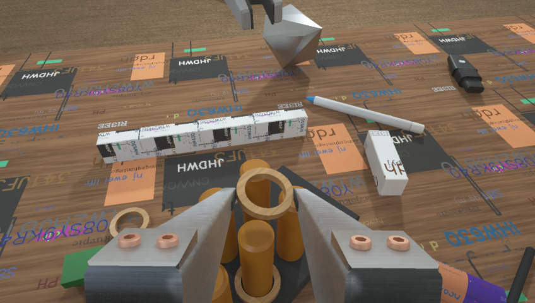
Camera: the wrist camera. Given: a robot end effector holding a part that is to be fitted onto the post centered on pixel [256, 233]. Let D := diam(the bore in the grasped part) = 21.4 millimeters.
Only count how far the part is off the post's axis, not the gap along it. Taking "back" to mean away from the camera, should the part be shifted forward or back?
forward

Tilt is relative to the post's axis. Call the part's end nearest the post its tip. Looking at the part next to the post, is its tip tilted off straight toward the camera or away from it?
Its tip is tilted off away from the camera.

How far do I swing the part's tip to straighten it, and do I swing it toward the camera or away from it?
3°, toward the camera

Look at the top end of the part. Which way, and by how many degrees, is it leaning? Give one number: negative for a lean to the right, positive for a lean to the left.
-10°

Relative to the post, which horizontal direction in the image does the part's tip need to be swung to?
Right

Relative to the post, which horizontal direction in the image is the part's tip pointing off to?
Left

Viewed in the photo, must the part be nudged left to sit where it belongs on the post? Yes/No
Yes
